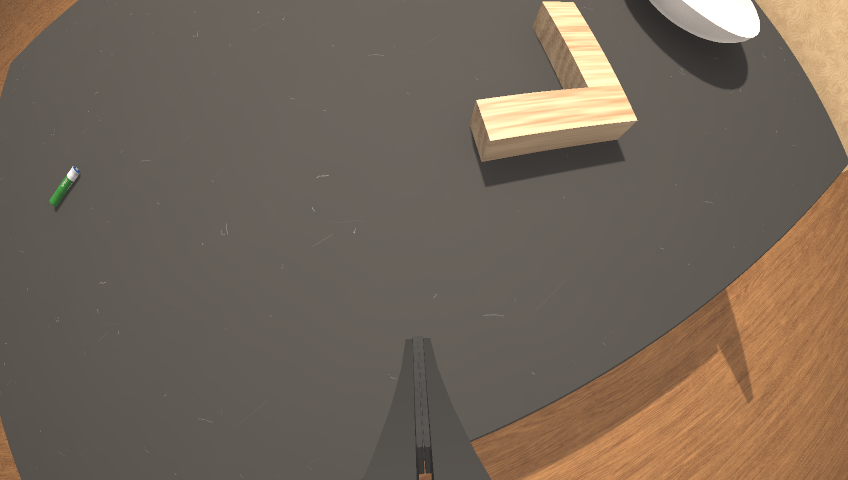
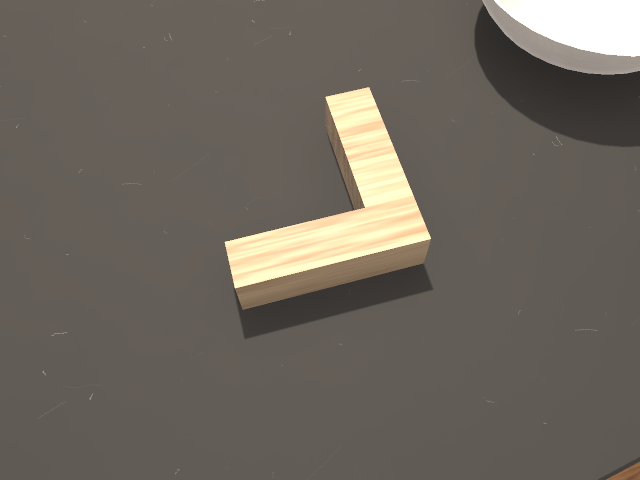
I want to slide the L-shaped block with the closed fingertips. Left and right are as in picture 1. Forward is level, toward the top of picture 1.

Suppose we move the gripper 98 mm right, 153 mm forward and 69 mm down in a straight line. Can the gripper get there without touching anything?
Yes.
